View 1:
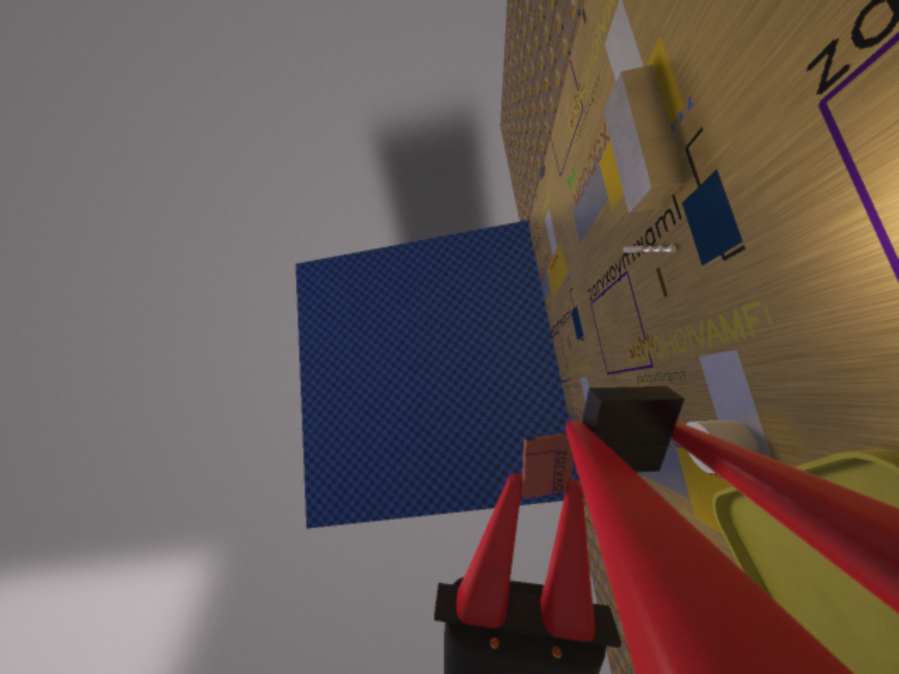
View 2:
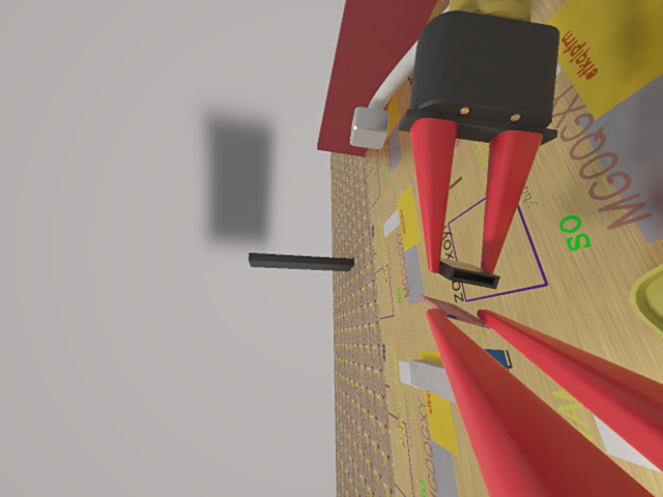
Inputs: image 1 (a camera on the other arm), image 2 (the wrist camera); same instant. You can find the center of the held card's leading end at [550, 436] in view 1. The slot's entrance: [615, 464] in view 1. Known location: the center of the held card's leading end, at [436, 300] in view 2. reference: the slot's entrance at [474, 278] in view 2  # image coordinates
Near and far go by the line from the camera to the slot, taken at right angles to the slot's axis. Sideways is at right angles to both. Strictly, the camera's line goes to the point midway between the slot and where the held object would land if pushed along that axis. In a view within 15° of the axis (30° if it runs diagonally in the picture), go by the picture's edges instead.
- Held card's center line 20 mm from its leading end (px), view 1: [547, 472]
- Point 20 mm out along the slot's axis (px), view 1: [605, 500]
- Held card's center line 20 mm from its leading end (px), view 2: [454, 312]
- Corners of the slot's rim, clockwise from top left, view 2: [455, 271], [496, 279], [493, 285], [453, 277]
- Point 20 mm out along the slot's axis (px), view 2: [497, 289]
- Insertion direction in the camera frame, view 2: [0.00, -0.18, 0.98]
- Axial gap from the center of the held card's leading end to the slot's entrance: 0.6 mm
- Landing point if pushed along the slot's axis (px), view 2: [435, 300]
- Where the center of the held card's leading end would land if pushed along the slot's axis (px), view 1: [550, 435]

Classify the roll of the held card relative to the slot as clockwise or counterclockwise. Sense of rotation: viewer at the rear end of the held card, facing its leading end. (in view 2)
Clockwise

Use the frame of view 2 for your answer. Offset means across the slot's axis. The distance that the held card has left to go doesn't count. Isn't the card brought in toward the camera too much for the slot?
Yes

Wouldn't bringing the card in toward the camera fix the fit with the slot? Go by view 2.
No

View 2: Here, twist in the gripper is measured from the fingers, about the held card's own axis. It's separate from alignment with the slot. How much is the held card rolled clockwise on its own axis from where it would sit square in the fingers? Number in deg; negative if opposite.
15.9

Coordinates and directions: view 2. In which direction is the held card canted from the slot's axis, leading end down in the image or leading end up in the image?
Down

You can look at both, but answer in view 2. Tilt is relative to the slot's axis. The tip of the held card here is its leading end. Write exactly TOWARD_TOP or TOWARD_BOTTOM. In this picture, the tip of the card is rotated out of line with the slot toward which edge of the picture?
TOWARD_BOTTOM
